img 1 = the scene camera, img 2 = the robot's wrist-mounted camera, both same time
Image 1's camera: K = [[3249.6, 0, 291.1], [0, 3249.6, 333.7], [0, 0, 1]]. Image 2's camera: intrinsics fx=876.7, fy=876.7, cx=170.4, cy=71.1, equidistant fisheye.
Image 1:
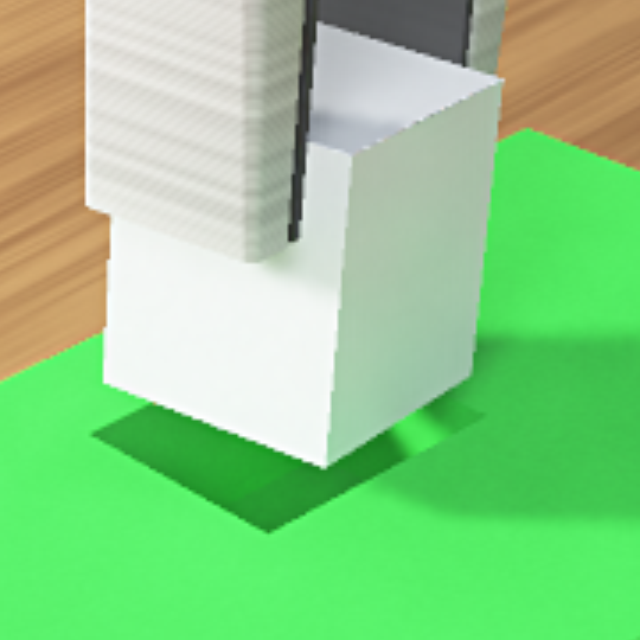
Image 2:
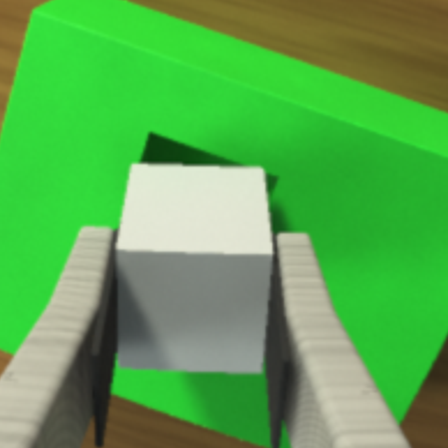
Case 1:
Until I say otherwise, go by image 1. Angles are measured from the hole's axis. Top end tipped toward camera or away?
away
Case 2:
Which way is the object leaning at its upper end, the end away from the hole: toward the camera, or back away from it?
Back away from it
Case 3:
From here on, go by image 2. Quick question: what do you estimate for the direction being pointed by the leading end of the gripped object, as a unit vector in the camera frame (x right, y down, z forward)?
[0.04, -0.35, 0.93]
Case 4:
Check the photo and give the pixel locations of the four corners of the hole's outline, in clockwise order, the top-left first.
(149, 131), (278, 177), (234, 290), (112, 246)
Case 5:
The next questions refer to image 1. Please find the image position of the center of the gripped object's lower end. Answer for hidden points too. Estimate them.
(289, 379)
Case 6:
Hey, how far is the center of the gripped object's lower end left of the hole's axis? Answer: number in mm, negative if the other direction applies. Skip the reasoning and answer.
-0.7
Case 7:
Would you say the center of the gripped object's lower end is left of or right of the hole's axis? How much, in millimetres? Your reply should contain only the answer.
0.7 mm right
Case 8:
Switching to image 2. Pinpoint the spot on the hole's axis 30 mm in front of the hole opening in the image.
(164, 281)
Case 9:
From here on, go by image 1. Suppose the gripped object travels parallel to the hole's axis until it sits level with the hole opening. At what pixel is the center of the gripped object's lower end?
(293, 419)
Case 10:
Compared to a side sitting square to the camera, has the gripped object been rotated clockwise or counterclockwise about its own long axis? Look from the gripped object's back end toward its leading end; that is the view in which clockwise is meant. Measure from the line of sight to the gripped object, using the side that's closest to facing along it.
Clockwise
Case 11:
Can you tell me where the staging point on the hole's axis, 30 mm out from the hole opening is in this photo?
(251, 141)
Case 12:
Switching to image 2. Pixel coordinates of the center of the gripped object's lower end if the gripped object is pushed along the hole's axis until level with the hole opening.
(199, 214)
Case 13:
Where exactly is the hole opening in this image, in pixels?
(193, 213)
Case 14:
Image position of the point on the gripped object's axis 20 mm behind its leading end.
(193, 279)
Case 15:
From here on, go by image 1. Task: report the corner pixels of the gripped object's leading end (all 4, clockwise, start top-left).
(102, 383), (256, 298), (471, 376), (324, 469)
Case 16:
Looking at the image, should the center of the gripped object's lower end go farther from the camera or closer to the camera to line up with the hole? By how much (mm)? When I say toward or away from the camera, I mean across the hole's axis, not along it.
0.9 mm closer
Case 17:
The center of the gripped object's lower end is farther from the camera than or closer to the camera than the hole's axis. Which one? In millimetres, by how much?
0.9 mm farther
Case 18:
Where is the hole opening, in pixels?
(286, 425)
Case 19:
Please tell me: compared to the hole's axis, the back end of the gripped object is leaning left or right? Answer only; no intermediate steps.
Right
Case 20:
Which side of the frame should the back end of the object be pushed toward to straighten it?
Left
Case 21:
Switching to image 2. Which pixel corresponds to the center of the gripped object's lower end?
(195, 222)
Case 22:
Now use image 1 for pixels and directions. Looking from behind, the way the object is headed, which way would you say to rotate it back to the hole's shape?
Clockwise.
